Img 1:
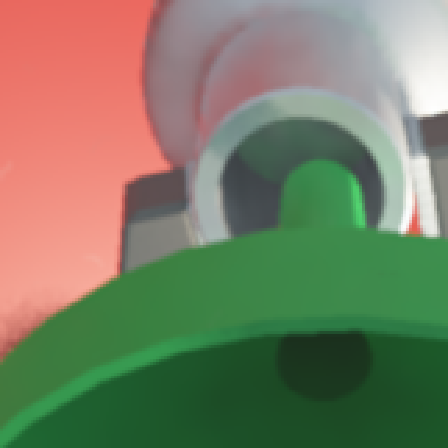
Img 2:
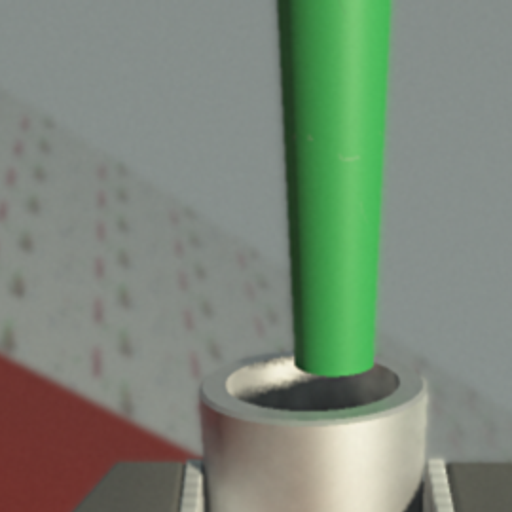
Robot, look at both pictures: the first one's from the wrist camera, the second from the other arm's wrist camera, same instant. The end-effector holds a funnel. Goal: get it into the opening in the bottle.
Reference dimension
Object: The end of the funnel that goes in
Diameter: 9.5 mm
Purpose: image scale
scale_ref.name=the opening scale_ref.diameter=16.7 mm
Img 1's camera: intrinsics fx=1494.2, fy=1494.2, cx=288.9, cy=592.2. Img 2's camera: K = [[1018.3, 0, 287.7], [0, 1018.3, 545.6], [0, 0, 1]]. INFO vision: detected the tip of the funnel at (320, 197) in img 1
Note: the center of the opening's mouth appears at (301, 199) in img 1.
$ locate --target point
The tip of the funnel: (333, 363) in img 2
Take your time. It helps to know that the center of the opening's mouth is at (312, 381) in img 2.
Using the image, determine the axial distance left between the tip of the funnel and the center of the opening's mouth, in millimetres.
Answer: 1.6 mm
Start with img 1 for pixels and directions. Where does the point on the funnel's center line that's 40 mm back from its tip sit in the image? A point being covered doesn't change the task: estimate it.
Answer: (325, 415)
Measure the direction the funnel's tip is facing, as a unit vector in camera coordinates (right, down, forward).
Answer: [0.01, -0.63, 0.78]
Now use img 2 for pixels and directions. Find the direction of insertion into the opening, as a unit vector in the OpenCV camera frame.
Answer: [0.02, 0.89, 0.46]
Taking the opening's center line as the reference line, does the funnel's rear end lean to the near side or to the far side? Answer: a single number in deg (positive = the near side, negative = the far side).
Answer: 0
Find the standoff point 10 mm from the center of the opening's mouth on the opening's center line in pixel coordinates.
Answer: (311, 276)
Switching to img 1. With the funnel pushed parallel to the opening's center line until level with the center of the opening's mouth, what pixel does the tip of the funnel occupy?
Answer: (320, 190)
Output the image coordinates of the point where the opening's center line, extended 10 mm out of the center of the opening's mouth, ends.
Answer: (300, 243)
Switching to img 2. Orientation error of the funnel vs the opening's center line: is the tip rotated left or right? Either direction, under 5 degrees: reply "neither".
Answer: neither
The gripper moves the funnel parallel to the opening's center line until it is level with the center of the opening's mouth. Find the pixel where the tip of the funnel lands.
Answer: (333, 379)
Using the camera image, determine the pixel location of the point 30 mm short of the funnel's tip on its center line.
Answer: (333, 9)
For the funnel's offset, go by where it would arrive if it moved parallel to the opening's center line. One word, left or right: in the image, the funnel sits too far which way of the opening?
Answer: right
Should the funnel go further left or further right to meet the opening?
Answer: left
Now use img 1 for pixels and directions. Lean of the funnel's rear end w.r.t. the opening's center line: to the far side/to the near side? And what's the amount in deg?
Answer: 0 degrees
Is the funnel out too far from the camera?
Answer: No
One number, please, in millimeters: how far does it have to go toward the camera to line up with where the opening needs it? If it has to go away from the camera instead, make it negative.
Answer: -0.9 mm
